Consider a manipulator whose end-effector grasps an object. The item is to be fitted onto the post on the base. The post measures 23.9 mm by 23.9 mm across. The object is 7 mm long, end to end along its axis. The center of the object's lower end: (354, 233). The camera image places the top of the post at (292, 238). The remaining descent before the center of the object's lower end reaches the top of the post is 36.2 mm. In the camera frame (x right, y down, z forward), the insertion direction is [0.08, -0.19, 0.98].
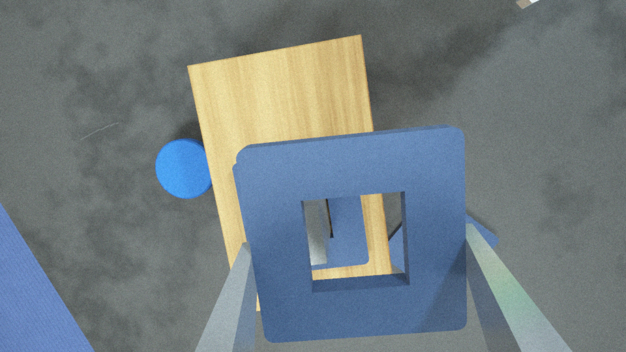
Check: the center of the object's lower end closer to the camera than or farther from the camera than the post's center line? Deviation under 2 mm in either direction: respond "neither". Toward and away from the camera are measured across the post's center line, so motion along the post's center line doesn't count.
closer

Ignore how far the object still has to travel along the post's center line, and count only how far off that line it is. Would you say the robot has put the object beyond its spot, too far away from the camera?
No
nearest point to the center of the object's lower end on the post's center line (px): (275, 281)
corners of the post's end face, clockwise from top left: (256, 213), (317, 205), (327, 263), (267, 270)
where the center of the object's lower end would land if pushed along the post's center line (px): (352, 201)
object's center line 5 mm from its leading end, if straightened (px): (355, 240)
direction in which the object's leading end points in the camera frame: [0.04, -0.24, 0.97]

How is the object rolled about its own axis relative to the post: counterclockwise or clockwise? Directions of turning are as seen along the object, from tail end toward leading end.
clockwise
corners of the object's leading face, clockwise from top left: (240, 145), (455, 122), (458, 314), (269, 328)
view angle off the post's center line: 21.9°
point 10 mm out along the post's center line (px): (288, 248)
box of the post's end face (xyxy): [256, 205, 327, 270]
